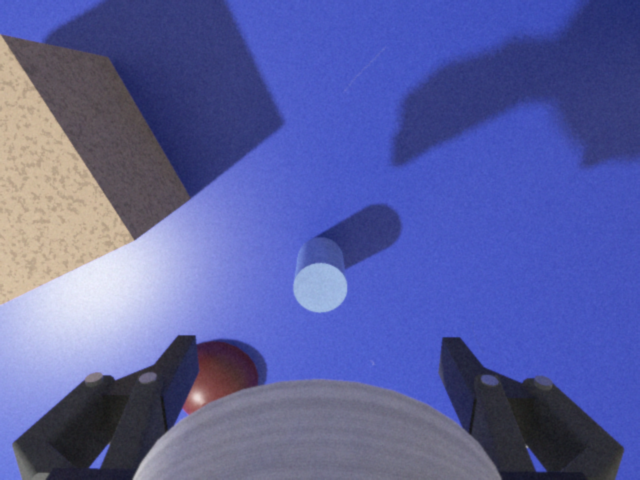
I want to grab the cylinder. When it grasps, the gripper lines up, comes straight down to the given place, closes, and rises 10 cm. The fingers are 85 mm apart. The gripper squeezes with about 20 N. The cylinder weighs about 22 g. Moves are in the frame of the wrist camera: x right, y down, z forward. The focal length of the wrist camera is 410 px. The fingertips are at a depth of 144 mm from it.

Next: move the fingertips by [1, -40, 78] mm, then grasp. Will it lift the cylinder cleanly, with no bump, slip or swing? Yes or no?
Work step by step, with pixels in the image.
Open fingertips: [242, 240] and [399, 241]
Their height above the table: 23 mm
Way in: clear.
The fingers overlap it by 19 mm from their tips.
They meet a corner or a slope.
That's too steep for friction to hold.
Answer: No

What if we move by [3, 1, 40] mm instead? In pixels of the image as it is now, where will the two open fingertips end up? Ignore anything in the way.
[230, 332] and [420, 333]

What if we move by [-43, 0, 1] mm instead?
[77, 353] and [318, 355]
